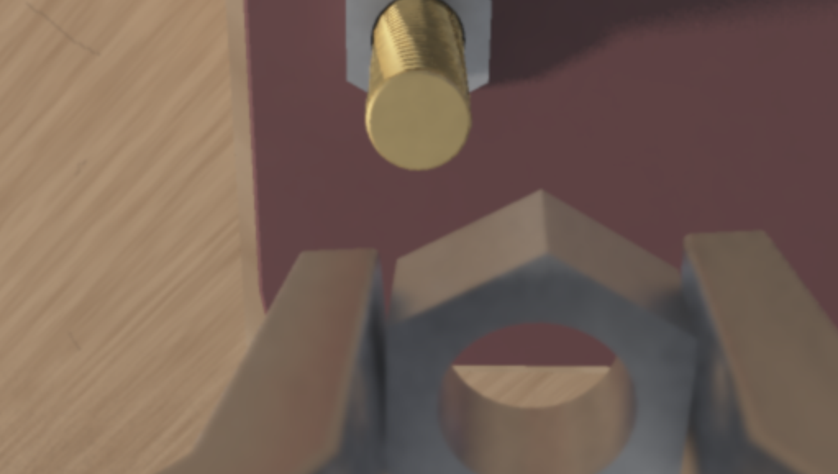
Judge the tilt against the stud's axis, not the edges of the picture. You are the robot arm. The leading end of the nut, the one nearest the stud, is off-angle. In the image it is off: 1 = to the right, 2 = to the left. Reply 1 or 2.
1

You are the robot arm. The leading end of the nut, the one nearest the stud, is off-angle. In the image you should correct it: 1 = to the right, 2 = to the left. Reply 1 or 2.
2

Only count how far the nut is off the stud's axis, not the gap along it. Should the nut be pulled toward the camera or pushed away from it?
pushed

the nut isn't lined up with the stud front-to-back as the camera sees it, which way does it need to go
back, away from the camera

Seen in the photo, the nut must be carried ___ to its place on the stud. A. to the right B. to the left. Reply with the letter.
B
